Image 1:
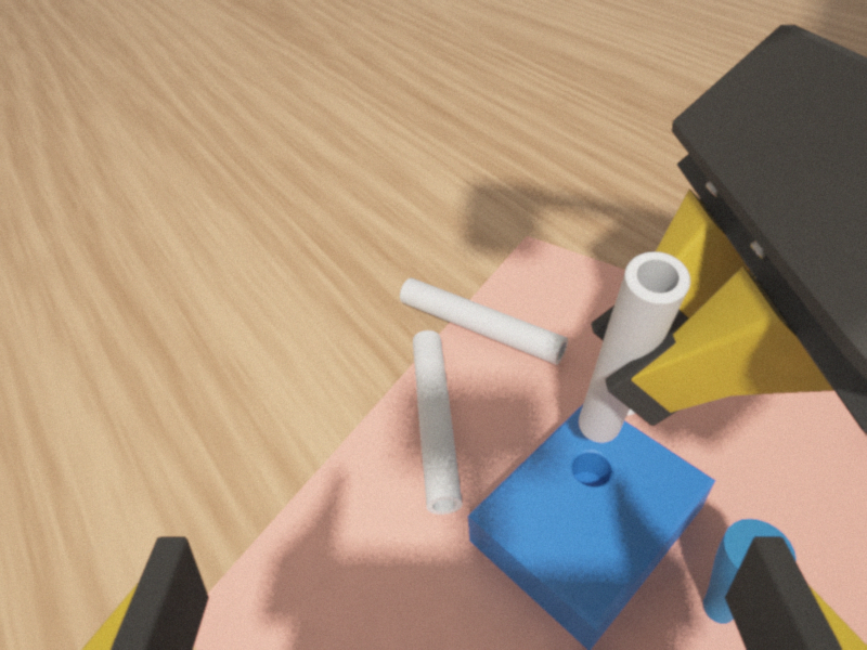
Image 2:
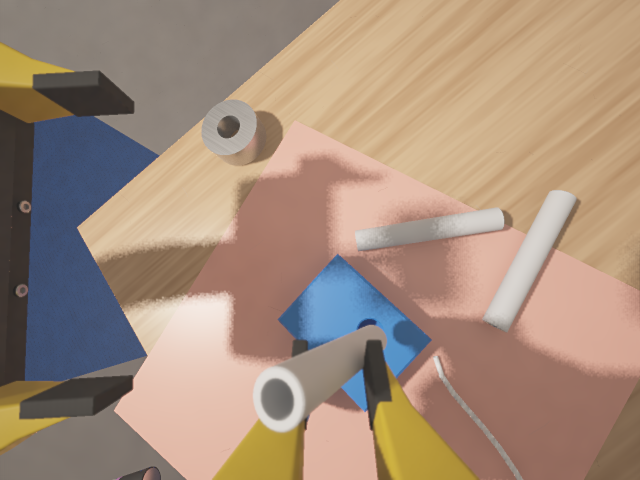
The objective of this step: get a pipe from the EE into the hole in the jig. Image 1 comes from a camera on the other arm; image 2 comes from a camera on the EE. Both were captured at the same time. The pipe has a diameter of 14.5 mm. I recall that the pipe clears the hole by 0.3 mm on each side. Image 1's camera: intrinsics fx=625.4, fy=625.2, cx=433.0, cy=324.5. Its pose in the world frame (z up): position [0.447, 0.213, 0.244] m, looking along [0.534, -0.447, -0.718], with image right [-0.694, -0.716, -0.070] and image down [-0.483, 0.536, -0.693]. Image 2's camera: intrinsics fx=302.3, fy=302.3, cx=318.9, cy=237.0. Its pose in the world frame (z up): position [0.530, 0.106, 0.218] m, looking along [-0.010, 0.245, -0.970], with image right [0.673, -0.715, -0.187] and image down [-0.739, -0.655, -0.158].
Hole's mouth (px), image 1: [592, 467]
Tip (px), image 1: [599, 423]
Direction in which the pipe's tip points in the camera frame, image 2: [0.41, 0.15, 0.90]
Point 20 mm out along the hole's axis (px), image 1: [598, 438]
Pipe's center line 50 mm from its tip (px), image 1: [625, 358]
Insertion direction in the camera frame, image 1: [0.07, 0.69, 0.72]
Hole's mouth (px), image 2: [370, 332]

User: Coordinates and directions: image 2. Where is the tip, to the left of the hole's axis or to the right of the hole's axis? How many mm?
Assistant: Right, 1.9 mm

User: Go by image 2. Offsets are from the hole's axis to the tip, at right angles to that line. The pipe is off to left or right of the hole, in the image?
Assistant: Right
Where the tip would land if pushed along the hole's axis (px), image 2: [373, 331]
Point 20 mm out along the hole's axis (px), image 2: [369, 337]

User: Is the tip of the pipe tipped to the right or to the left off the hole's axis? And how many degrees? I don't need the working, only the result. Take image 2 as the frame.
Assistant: Right, 13°

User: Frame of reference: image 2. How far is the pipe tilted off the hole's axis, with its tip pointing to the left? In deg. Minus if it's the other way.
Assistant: -13
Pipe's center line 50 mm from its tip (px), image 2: [338, 361]
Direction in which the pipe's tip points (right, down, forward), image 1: [0.08, 0.51, 0.86]
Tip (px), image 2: [372, 339]

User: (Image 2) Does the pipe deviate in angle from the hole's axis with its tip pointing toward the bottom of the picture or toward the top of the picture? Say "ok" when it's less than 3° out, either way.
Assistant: ok
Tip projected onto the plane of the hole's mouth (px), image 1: [591, 463]

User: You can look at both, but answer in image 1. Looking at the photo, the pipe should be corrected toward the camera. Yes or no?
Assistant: Yes

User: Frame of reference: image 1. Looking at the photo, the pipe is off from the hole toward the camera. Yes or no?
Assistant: No
